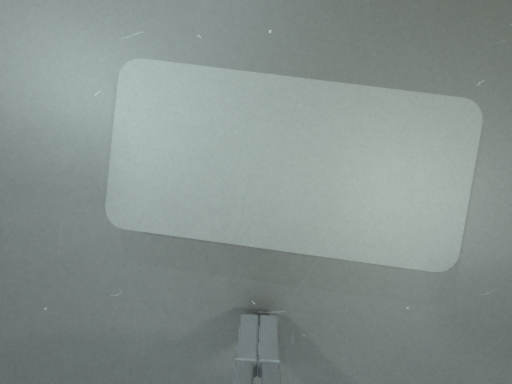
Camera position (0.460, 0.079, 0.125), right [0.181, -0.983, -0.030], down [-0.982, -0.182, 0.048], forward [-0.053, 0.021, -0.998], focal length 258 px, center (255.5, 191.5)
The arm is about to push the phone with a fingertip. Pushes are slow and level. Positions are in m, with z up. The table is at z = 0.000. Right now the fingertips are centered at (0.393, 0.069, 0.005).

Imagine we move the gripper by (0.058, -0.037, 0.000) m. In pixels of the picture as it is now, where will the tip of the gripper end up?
(360, 217)

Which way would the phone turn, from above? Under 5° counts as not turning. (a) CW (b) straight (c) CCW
c

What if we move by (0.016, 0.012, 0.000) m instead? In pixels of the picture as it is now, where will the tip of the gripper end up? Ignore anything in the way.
(239, 285)
